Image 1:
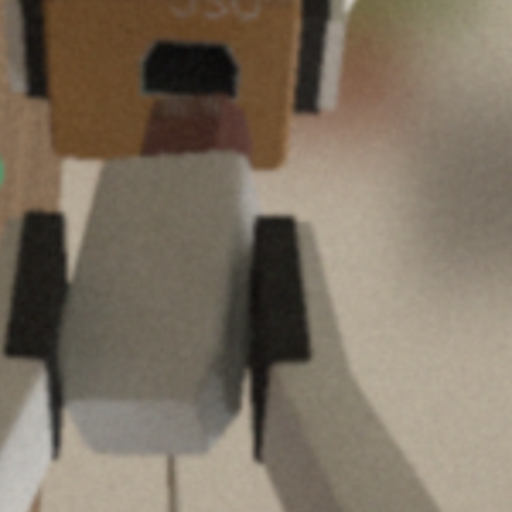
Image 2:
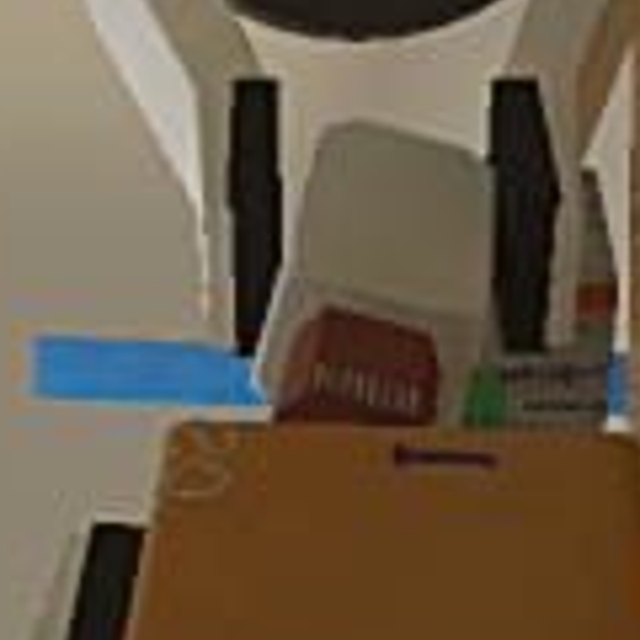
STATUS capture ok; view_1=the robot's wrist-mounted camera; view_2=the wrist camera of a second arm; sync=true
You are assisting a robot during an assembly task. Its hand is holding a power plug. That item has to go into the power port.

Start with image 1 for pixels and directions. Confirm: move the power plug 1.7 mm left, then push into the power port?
Not yet. Tilt the power plug's tail end 4.1° right and 3.6° toward the camera, pivoting on its tip. Roll it 13.9° clockwise, as seen from its tail end. Then make that move, and push it straight in.

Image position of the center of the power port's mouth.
(189, 69)

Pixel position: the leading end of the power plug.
(197, 121)

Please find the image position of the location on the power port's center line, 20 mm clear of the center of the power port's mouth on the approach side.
(180, 166)

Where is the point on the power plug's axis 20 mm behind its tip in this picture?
(176, 234)

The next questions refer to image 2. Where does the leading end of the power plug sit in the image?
(348, 448)

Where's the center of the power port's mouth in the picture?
(364, 541)

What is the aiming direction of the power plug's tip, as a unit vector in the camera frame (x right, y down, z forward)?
[-0.09, 0.45, -0.89]

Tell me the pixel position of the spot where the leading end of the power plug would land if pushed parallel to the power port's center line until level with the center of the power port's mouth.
(342, 539)

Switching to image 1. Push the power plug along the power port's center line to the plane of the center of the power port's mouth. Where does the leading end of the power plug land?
(201, 69)
